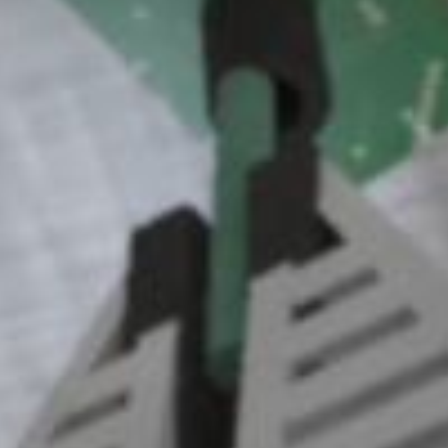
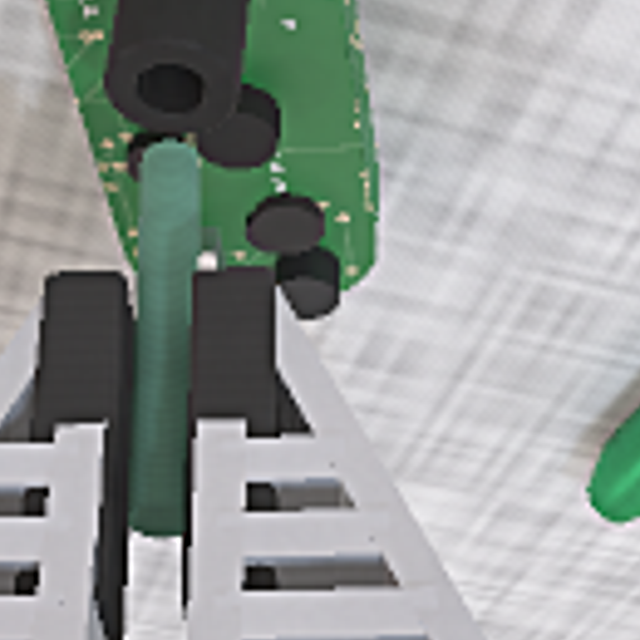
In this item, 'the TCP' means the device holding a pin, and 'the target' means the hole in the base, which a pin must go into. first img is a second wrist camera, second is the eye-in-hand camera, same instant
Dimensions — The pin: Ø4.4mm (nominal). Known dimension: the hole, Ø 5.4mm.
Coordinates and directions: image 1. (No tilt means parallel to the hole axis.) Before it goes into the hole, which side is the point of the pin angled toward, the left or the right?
It's angled toward the right.

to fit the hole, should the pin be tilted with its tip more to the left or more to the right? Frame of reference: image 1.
left

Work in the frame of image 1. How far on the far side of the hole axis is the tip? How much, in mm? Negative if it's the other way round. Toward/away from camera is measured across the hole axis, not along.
-3.7

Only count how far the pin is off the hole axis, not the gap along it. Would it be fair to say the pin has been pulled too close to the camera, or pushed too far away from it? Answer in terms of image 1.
pulled

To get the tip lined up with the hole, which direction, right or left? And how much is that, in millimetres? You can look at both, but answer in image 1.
right, 1.9 mm

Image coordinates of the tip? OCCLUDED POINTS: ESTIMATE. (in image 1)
[244, 92]

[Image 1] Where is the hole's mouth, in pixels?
[269, 106]

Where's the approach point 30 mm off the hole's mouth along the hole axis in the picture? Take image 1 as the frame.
[299, 344]

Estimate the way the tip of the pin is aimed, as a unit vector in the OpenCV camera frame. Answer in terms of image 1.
[0.00, -0.64, 0.76]

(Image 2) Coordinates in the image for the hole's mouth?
[171, 91]

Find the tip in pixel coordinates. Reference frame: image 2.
[170, 160]

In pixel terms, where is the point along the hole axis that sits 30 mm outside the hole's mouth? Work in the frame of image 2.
[126, 421]

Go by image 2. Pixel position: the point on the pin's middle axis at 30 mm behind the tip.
[161, 499]

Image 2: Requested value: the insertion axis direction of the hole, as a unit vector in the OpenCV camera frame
[0.05, -0.79, 0.61]

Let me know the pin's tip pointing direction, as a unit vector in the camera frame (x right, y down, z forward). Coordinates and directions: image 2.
[-0.02, -0.79, 0.61]

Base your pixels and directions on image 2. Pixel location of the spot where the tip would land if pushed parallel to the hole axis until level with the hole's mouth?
[175, 129]

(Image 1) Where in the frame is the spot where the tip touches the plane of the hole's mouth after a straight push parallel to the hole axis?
[242, 70]
